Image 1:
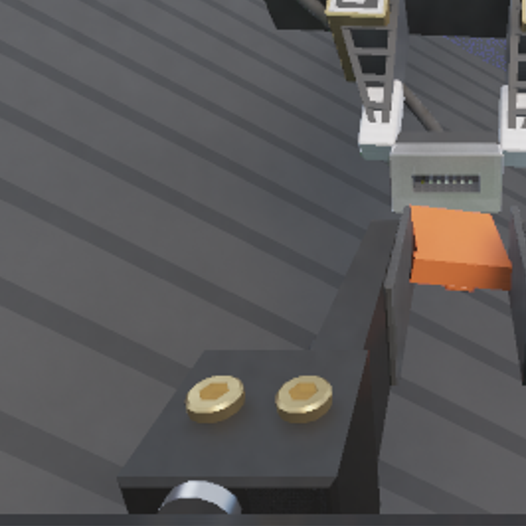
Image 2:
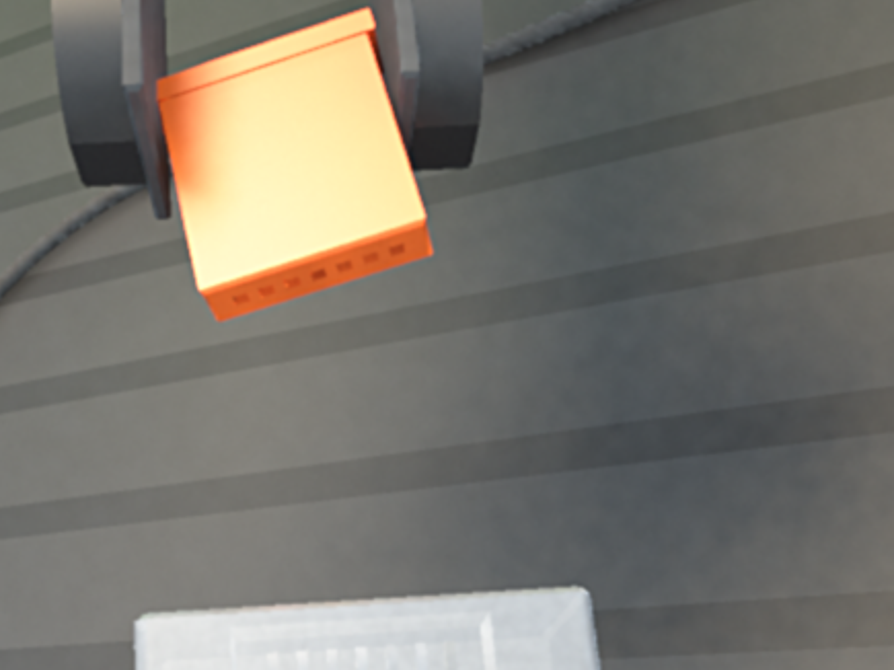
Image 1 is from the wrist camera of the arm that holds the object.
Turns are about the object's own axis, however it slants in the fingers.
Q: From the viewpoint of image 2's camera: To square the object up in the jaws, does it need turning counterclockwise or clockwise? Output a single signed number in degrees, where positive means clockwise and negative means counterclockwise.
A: 12
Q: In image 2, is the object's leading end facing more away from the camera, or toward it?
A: Toward
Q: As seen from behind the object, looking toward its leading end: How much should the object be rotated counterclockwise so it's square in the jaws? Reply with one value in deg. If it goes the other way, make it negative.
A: 12
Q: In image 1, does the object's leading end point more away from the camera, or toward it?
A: Away
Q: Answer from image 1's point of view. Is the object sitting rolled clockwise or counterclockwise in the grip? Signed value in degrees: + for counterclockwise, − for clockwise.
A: -12
